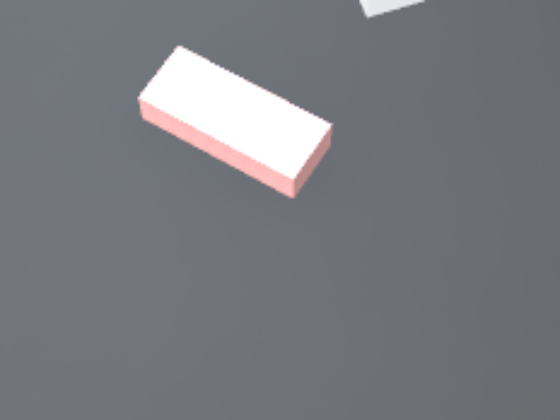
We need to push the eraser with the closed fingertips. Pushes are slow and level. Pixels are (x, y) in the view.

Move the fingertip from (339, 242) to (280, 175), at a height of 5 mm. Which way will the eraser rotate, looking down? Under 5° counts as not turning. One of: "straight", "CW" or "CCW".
straight
